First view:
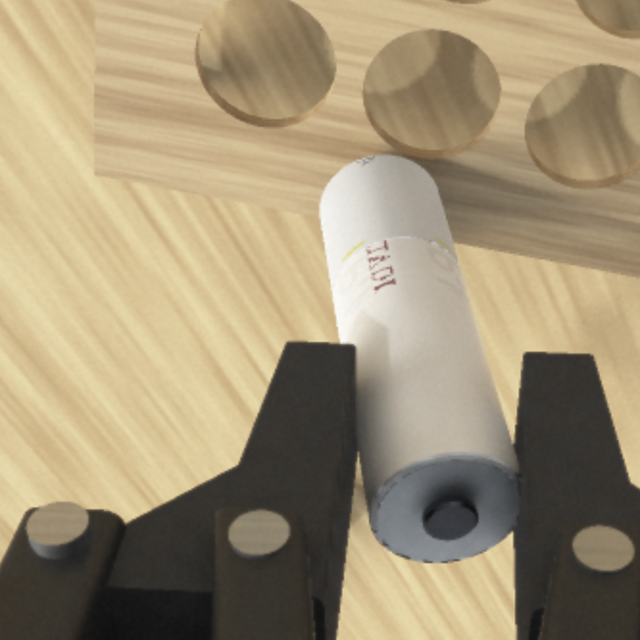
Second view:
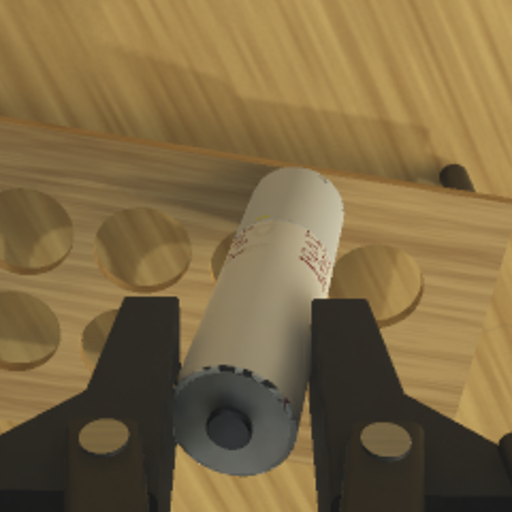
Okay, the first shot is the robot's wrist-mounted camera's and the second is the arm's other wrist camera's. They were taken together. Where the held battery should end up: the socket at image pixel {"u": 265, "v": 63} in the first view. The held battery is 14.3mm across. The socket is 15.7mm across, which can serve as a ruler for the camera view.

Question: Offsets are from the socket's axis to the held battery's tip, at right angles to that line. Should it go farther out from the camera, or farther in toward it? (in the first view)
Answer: Farther in toward the camera, 13 mm.

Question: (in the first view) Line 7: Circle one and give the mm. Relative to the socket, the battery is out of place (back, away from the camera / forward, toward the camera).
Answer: Back, away from the camera, 13 mm

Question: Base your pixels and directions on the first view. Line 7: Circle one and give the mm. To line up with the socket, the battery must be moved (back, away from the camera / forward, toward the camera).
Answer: Forward, toward the camera, 13 mm

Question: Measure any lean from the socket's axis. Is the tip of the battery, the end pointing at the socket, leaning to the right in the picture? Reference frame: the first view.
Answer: No

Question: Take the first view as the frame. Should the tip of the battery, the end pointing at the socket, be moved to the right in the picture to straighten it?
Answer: Yes

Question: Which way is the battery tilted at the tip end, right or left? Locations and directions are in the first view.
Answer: Left

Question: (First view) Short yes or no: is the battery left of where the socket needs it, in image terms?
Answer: No
